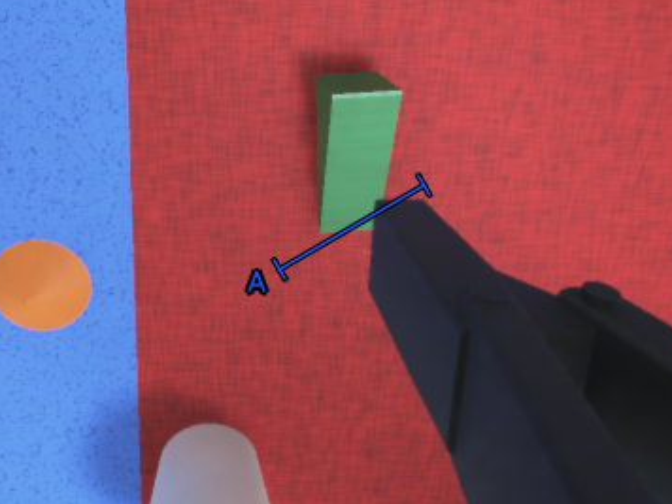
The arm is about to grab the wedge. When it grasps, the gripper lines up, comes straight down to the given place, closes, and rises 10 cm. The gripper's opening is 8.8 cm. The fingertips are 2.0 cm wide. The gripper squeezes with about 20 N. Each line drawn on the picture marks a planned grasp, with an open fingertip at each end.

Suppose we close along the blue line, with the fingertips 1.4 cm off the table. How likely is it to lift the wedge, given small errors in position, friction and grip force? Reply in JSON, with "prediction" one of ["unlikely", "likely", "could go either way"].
{"prediction": "unlikely"}
